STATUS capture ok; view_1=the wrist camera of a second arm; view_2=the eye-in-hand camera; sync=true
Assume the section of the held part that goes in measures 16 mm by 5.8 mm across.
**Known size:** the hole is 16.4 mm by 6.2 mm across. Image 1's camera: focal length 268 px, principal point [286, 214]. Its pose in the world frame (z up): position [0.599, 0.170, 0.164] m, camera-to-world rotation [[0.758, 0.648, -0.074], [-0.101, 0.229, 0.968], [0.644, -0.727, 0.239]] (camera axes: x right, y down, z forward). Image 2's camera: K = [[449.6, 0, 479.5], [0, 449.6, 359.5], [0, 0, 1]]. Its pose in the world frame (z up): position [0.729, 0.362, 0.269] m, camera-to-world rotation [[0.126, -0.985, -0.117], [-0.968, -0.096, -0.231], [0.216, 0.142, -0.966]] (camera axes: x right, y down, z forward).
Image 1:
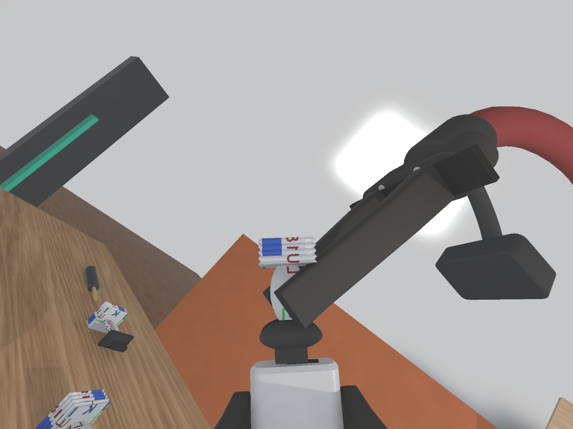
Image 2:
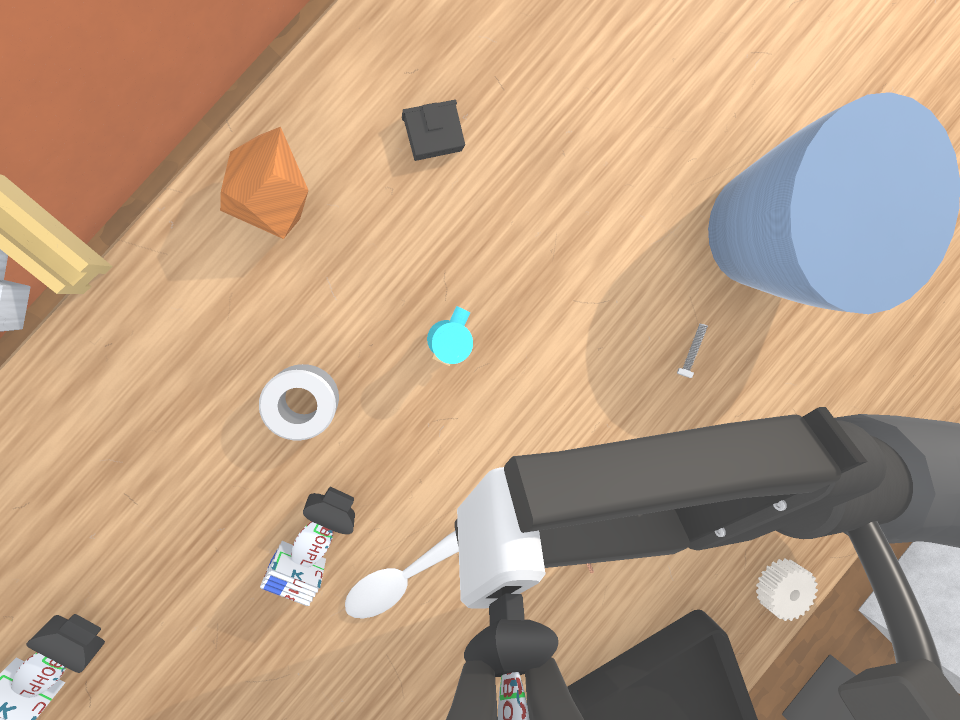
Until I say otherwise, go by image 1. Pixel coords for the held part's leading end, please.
[291, 361]
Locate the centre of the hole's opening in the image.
[302, 361]
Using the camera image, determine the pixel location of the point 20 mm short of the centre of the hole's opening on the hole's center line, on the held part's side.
[299, 319]
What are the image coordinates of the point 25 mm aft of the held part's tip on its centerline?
[289, 308]
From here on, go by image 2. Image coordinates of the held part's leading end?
[505, 599]
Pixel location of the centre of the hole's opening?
[503, 592]
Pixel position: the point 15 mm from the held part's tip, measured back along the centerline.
[508, 655]
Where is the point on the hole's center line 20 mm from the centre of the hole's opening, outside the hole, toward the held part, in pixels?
[510, 671]
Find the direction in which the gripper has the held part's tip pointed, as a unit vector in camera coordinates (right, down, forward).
[-0.04, -0.77, 0.64]
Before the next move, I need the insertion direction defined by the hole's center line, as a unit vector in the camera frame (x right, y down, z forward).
[-0.07, -0.78, 0.62]
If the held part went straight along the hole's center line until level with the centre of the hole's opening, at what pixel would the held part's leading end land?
[504, 596]
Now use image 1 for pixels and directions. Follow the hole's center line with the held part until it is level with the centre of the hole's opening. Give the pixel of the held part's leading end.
[291, 363]
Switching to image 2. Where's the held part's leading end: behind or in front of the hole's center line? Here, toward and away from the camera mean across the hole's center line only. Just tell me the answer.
Behind
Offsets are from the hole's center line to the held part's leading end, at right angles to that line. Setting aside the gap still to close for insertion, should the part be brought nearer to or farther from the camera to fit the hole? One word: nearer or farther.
nearer
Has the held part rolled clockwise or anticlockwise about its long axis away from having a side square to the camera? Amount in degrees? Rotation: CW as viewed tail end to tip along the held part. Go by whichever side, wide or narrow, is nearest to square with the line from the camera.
22° clockwise
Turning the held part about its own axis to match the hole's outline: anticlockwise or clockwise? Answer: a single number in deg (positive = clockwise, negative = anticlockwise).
2
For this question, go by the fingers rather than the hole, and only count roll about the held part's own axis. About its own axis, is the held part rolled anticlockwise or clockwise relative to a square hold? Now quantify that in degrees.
22° clockwise
